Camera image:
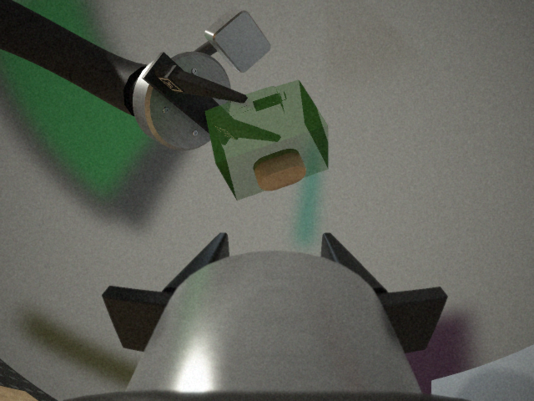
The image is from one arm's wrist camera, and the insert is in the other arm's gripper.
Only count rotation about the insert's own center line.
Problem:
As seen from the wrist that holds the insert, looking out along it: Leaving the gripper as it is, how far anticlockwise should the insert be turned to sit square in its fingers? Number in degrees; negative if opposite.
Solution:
-18
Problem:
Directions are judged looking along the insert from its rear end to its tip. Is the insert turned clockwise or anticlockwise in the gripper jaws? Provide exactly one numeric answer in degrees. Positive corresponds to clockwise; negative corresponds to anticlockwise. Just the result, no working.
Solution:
-18
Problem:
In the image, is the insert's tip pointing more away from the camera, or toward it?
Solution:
Toward
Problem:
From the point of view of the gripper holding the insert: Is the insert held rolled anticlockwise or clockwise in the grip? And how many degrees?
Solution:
Anticlockwise, 18°
